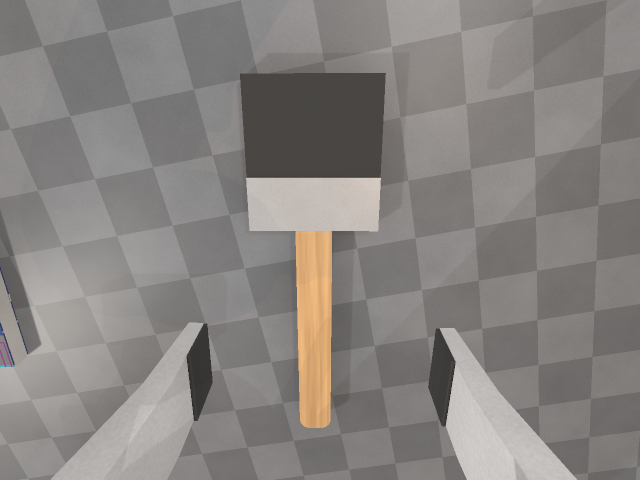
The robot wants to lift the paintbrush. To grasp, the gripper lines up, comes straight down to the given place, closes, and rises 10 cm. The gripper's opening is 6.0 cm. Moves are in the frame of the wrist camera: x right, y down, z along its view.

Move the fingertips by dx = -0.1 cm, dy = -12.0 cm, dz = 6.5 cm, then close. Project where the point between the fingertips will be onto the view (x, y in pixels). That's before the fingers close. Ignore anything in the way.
(317, 35)

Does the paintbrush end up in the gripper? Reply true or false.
false
